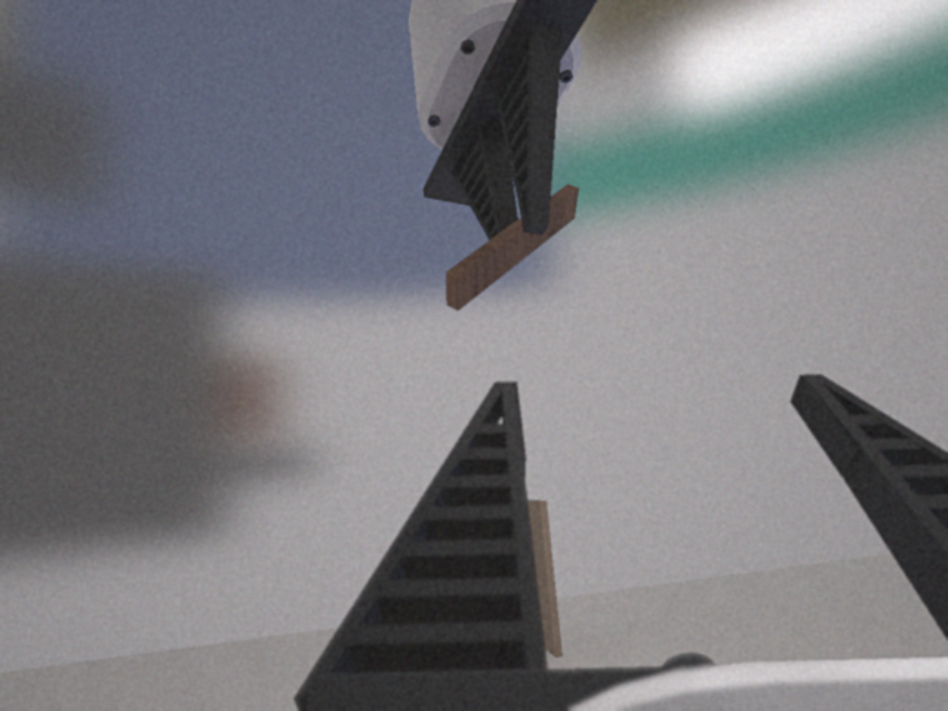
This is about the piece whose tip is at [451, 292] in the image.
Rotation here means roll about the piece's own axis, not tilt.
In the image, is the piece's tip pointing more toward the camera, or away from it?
Toward

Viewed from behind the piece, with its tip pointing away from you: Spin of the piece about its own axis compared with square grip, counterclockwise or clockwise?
Clockwise
